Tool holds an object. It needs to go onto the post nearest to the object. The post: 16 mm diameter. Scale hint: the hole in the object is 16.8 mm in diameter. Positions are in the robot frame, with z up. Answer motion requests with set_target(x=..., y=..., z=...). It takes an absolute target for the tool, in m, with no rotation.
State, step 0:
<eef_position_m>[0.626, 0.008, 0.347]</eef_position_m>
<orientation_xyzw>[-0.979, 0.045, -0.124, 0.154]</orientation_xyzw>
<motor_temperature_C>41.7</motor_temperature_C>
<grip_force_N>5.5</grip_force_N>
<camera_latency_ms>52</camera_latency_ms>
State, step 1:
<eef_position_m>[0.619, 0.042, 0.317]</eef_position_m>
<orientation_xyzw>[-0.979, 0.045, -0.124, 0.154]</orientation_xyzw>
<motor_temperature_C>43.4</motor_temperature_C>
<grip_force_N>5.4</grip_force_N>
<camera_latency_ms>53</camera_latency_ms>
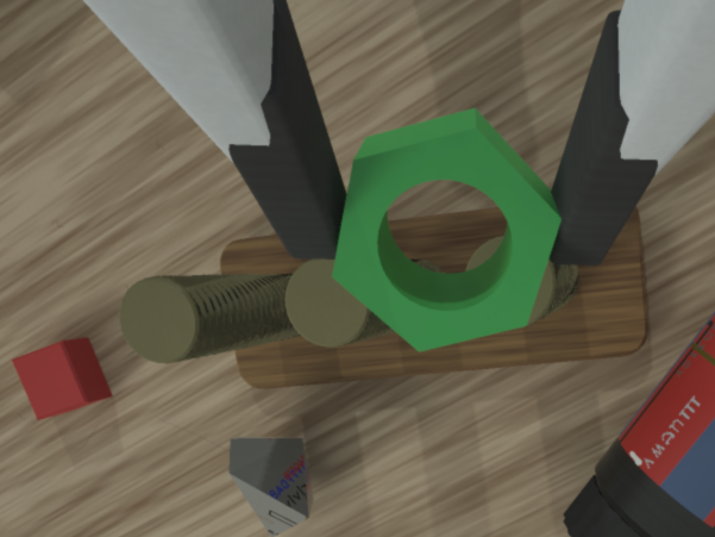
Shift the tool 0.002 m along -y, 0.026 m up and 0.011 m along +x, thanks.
set_target(x=0.630, y=0.040, z=0.343)
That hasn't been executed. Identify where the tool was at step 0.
[0.626, 0.008, 0.347]
